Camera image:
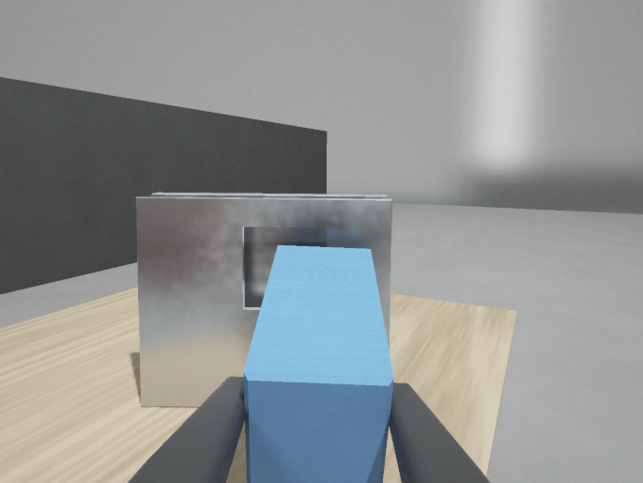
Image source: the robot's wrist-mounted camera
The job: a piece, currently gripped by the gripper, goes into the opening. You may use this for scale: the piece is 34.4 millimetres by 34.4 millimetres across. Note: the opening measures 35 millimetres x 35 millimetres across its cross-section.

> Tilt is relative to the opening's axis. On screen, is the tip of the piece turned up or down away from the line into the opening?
up
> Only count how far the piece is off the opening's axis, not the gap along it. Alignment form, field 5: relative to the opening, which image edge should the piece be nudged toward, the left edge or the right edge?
Left edge
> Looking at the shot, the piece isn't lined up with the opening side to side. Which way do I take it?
Left
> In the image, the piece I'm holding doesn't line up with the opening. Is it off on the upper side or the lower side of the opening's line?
lower
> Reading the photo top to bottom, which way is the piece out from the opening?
Toward the bottom
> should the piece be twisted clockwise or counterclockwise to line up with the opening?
counterclockwise
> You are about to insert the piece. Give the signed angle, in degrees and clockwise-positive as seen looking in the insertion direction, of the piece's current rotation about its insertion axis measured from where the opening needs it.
+2°
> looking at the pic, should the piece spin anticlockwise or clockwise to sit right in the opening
anticlockwise
